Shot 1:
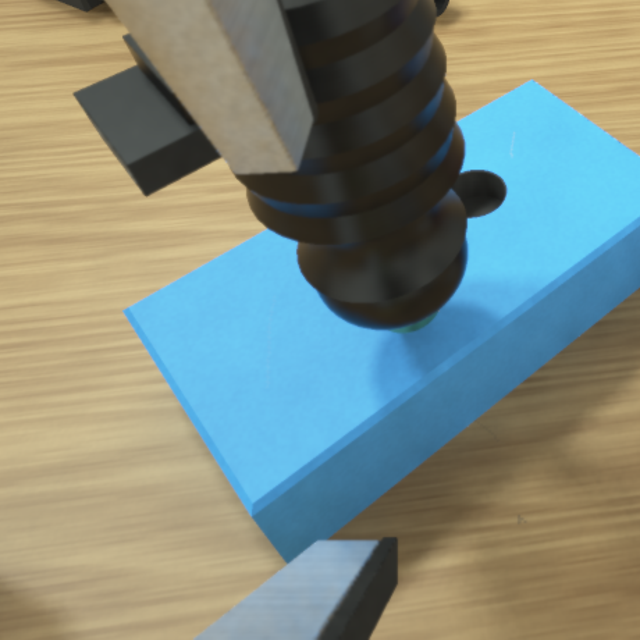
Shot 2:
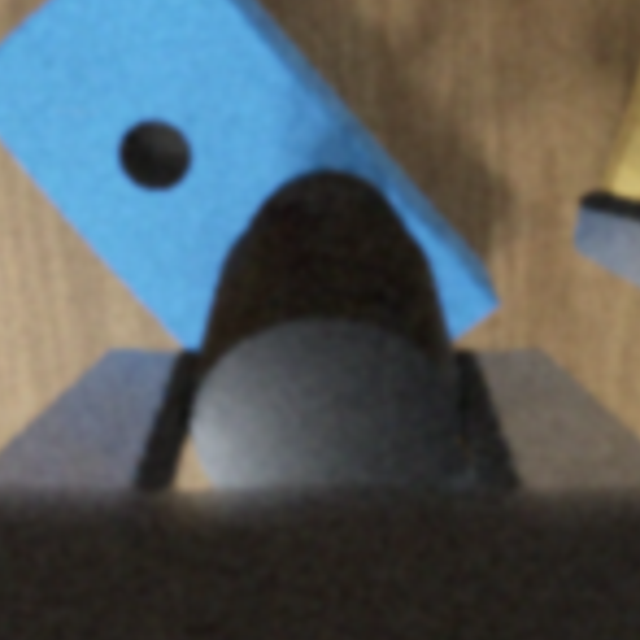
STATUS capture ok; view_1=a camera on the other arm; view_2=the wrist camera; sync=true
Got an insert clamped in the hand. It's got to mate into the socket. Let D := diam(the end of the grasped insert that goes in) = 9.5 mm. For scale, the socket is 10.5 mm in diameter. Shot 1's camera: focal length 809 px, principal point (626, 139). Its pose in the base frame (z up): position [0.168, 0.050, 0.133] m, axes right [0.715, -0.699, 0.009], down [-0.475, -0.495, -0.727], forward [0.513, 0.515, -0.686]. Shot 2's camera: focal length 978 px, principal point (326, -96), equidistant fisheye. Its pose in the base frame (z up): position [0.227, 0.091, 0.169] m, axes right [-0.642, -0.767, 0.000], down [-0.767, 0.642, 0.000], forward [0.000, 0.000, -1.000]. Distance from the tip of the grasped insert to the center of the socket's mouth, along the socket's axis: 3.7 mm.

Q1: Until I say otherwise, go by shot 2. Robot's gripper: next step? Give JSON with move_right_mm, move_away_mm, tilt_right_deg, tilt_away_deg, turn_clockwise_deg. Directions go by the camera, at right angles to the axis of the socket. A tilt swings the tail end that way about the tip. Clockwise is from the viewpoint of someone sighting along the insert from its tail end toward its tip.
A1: {"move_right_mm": -25.5, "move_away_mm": 0.4, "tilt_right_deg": 0, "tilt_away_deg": -2, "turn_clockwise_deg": 0}
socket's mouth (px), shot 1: (473, 193)
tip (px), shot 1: (408, 305)
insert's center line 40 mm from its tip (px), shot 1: (331, 85)
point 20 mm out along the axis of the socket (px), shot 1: (457, 101)
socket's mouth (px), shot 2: (154, 155)
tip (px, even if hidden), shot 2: (326, 214)
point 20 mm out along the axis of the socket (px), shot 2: (127, 196)
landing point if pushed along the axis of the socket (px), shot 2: (326, 206)
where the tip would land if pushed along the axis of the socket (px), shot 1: (413, 320)
